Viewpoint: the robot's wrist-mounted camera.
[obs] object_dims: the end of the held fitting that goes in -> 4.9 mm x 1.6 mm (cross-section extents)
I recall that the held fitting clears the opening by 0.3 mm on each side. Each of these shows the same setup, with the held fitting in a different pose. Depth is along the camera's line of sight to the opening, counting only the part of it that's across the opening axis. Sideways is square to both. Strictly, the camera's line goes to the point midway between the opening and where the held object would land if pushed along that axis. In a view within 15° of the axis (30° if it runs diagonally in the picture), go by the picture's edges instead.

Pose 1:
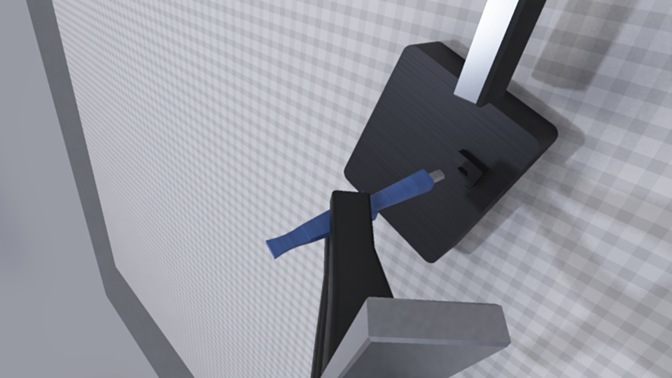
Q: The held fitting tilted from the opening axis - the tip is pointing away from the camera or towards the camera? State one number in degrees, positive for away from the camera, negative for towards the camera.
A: -16
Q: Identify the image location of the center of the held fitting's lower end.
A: (441, 173)
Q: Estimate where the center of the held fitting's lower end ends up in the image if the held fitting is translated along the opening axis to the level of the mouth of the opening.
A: (456, 164)

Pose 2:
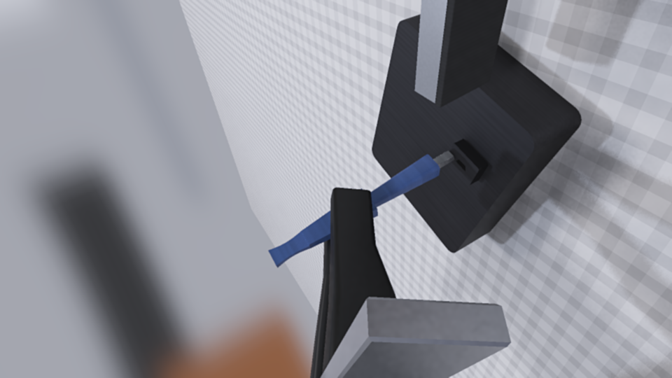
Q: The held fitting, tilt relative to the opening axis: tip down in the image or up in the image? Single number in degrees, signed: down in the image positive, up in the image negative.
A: -4
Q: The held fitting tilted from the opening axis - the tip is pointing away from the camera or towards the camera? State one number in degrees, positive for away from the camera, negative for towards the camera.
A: -9
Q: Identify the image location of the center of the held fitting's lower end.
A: (450, 154)
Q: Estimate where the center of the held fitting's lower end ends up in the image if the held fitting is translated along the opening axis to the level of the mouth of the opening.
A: (451, 154)

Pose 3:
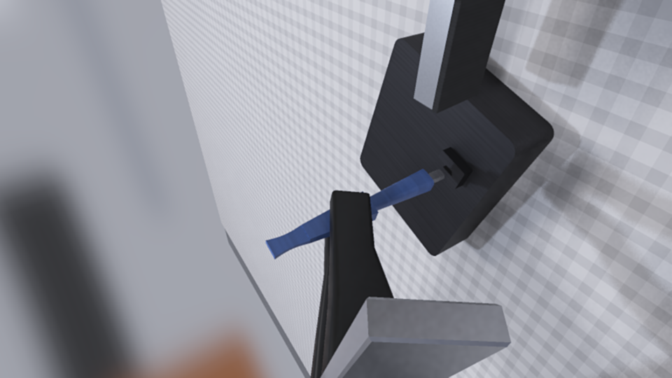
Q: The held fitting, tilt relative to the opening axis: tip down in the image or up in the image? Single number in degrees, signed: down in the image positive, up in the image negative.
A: 0
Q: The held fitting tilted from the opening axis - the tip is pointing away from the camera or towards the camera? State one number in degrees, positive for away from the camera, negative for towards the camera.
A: 0
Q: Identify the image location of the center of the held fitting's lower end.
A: (441, 173)
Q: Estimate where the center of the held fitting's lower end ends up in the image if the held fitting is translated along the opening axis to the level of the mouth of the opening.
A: (448, 170)

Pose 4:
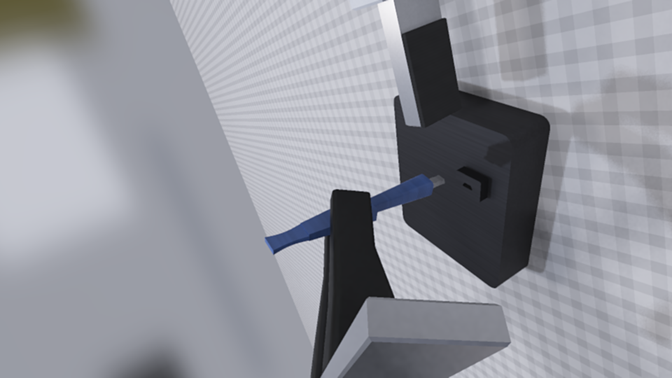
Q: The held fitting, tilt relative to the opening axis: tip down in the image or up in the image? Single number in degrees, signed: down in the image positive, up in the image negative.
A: 5
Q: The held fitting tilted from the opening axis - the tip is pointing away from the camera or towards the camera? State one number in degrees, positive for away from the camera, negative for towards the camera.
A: 6
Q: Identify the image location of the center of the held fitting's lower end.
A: (441, 178)
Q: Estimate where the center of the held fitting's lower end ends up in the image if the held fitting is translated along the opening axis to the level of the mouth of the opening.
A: (466, 165)

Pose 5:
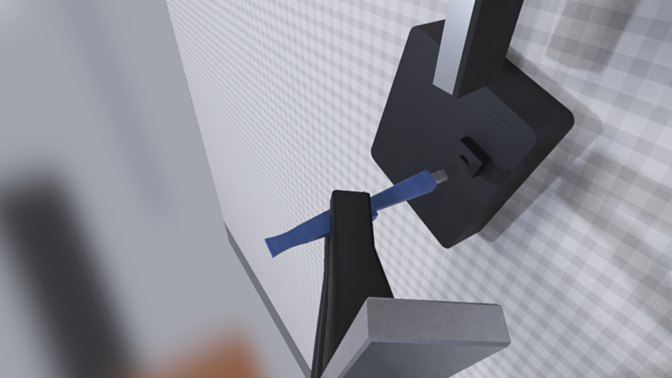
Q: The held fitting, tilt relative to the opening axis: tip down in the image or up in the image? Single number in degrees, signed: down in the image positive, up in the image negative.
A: 1
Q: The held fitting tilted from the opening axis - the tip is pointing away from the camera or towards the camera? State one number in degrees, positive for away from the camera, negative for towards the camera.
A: -2
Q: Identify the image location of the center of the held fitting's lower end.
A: (444, 173)
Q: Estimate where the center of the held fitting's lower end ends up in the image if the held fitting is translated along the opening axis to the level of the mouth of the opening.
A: (461, 166)

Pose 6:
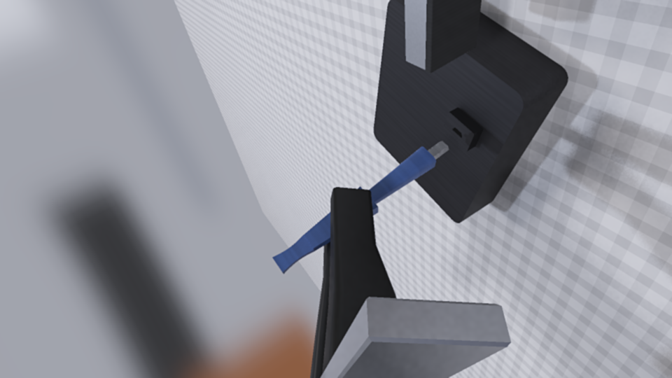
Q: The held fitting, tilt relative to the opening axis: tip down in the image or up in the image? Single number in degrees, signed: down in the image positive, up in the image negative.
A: -6
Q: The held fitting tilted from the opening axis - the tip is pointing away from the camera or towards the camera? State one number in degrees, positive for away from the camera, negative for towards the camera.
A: -7
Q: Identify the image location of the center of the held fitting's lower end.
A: (444, 144)
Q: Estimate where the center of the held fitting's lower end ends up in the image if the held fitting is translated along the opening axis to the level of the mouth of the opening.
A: (461, 135)

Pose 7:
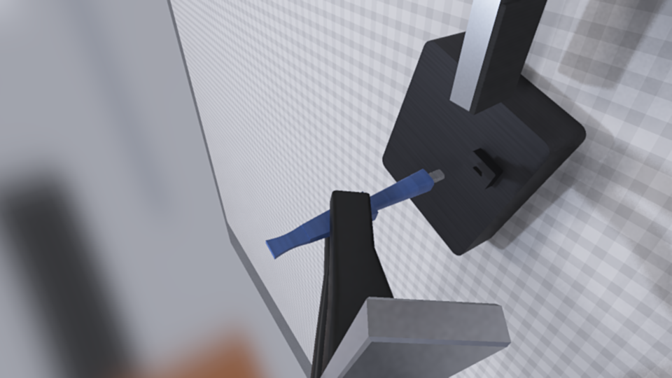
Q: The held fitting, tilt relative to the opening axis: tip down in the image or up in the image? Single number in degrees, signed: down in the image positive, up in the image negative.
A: 0
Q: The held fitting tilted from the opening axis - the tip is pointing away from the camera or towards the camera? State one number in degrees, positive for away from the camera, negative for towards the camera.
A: 0
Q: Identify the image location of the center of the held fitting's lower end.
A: (441, 173)
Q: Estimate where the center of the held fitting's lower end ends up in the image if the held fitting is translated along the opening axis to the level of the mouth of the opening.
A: (468, 161)

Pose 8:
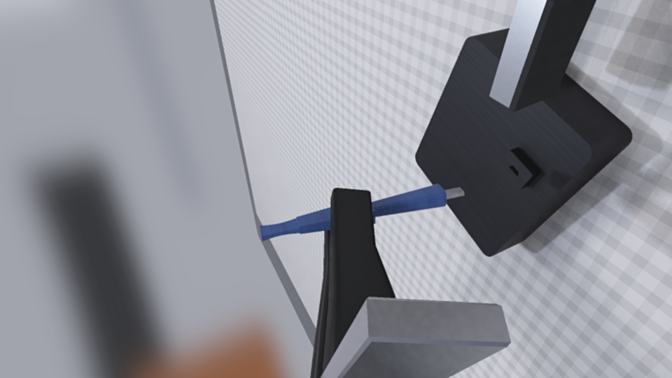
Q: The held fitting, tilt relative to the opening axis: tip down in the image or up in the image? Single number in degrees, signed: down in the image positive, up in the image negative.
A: 8
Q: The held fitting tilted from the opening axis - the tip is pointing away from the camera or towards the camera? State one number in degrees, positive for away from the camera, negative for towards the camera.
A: -8
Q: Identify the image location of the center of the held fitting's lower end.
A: (461, 190)
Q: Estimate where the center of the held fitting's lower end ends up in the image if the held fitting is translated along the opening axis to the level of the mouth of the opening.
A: (516, 169)
